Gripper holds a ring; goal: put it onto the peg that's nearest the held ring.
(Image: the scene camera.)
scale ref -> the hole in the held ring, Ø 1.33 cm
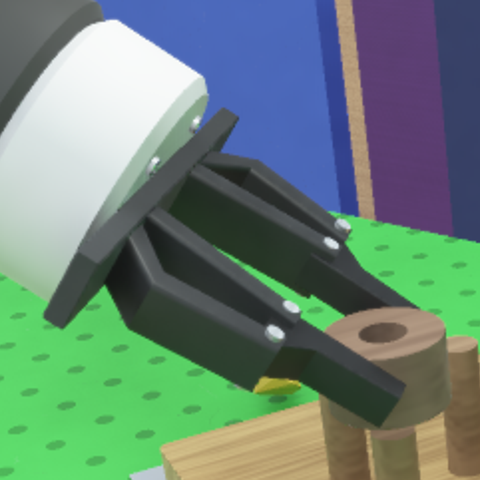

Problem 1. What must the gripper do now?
It's lined up and straight, so slide it straight on.
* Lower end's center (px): [390, 401]
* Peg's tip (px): [392, 429]
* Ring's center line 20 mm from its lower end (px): [383, 334]
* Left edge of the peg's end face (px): [369, 432]
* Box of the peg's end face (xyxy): [369, 419, 415, 440]
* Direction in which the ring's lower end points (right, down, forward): [0.08, 0.88, 0.46]
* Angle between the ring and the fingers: 53 degrees
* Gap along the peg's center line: 8.6 mm
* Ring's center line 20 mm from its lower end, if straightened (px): [383, 334]
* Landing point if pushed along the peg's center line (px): [393, 429]
